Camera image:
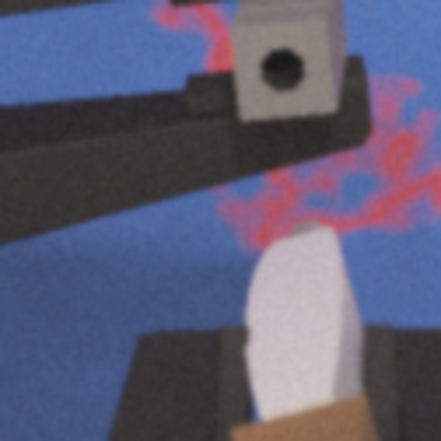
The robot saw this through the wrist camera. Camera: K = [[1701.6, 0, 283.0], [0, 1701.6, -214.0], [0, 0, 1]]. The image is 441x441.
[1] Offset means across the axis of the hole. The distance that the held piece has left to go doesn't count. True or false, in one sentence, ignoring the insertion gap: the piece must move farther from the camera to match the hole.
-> False, it must not move farther from the camera.
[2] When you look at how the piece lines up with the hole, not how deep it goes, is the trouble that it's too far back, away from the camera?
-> Yes
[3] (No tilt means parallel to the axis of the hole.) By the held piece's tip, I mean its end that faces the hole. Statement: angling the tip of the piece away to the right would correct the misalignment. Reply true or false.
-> true
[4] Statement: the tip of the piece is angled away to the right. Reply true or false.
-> false
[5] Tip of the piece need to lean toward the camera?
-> Yes
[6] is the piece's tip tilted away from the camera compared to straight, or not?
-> yes
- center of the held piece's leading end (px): (309, 241)
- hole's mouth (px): (282, 69)
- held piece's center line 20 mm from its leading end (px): (307, 324)
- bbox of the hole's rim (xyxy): [261, 49, 303, 90]
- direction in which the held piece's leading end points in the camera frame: [0.02, -0.04, 1.00]
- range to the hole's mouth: 17.2 cm
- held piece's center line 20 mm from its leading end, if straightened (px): (290, 346)
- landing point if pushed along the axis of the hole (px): (325, 150)
